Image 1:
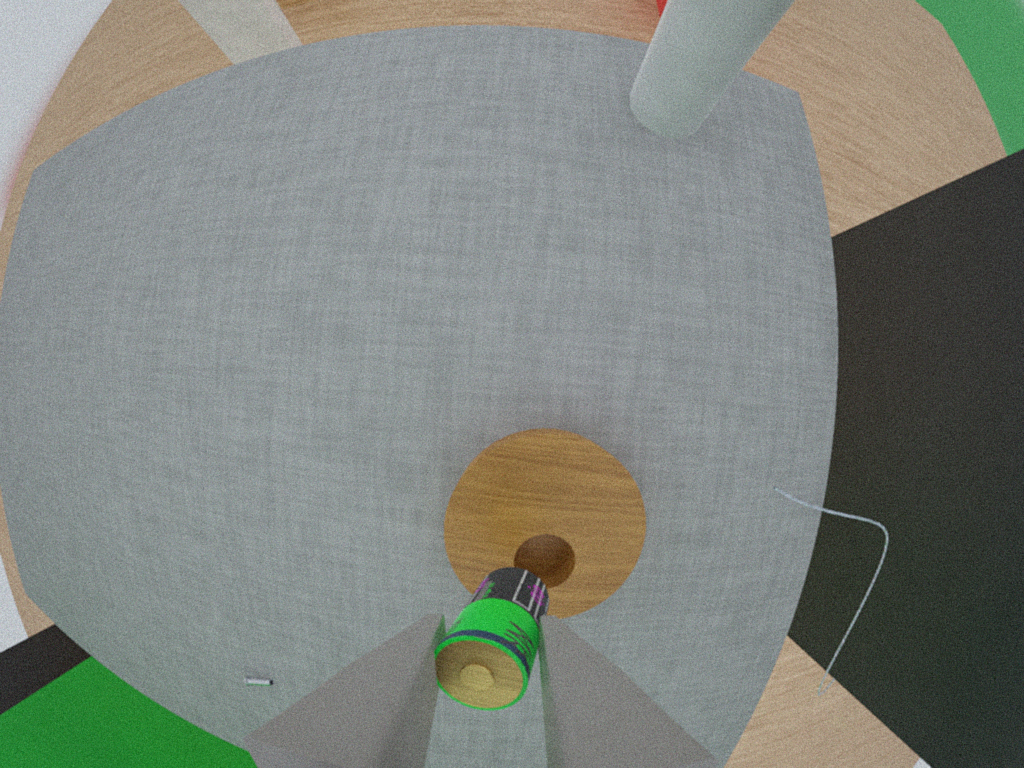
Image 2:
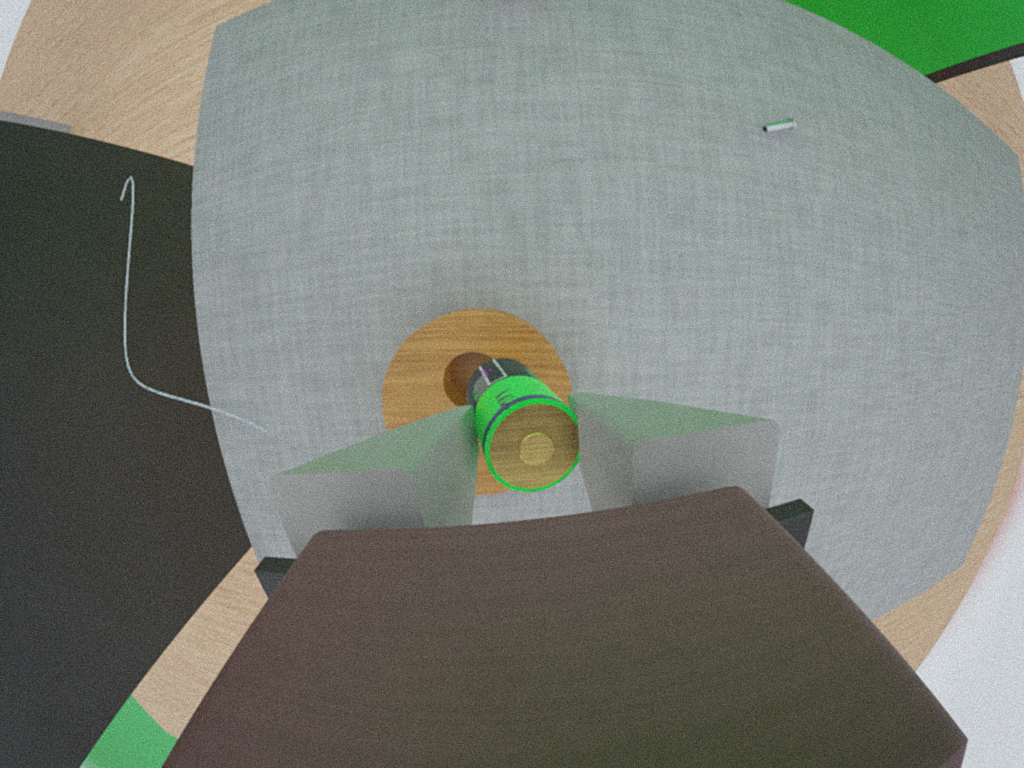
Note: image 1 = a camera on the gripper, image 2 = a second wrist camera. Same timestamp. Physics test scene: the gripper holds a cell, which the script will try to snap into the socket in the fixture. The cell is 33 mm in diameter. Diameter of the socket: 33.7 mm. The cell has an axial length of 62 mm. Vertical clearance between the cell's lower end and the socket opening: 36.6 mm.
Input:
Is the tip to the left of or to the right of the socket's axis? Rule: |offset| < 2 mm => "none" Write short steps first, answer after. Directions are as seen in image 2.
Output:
Tip at (502, 392), socket at (473, 381)
Gap along the axis ≈ 36.6 mm
Pushed straight in, it lands at (503, 375)
Its miss has a component of 30.5 px right
Scale that way ≈ 1.82 px/mm
Offset = 30.5 / 1.82 = 16.8 mm
Answer: Right

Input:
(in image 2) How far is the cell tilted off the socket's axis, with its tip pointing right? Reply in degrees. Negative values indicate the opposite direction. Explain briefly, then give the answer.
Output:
Tip at (502, 392)
50 mm back along its center line: (527, 434)
If it were straight, that would be at (498, 431)
The difference has a component of 29.1 px right
At about 2.94 px/mm, that's 29.1 / 2.94 = 9.9 mm
Its tail end leans asin(9.9 / 50) = 11° that way, so its tip points left
Answer: -11

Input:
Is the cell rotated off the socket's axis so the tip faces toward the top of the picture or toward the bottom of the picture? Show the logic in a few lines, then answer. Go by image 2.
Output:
Tip at (502, 392)
50 mm back along its center line: (527, 434)
If it were straight, that would be at (498, 431)
The difference has a component of 4.5 px toward the bottom of the picture
At about 2.74 px/mm, that's 4.5 / 2.74 = 1.6 mm
Its tail end leans asin(1.6 / 50) = 2° that way, so its tip points toward the top of the picture
Answer: Up

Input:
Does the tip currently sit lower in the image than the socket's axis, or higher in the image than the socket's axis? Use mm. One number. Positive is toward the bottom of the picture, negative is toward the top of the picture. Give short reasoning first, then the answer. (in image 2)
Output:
Tip at (502, 392), socket at (473, 381)
Gap along the axis ≈ 36.6 mm
Pushed straight in, it lands at (503, 375)
Its miss has a component of 6.4 px toward the top of the picture
Scale that way ≈ 1.78 px/mm
Offset = 6.4 / 1.78 = 3.6 mm
Answer: -3.6
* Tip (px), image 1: (513, 598)
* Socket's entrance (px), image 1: (544, 562)
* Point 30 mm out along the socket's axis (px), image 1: (549, 588)
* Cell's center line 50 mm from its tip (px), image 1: (485, 658)
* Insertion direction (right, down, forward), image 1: [0.00, 0.00, 1.00]
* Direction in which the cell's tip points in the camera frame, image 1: [0.19, 0.06, 0.98]
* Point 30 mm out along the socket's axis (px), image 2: (467, 396)
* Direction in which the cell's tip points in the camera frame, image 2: [-0.20, -0.27, 0.94]
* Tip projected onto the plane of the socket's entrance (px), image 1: (513, 565)
